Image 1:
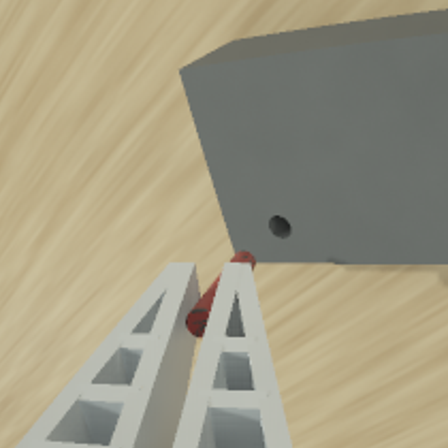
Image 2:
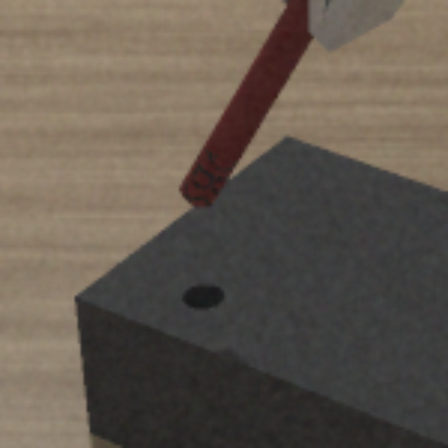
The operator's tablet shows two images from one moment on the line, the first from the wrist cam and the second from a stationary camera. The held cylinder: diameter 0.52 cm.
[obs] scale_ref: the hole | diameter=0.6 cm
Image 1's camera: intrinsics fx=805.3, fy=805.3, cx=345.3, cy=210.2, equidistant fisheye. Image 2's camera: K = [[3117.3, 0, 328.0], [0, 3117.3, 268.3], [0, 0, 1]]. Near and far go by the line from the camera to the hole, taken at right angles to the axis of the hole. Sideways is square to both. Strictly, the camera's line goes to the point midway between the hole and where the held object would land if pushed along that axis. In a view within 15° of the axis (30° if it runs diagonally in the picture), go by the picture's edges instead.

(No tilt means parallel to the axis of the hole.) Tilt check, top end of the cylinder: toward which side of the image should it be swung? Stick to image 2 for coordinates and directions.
Left
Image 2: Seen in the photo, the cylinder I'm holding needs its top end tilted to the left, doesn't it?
Yes
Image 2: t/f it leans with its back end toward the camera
true
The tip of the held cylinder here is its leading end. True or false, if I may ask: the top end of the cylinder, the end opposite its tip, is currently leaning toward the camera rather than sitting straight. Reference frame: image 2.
True
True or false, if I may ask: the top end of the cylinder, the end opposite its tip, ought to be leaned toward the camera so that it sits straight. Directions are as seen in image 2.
False
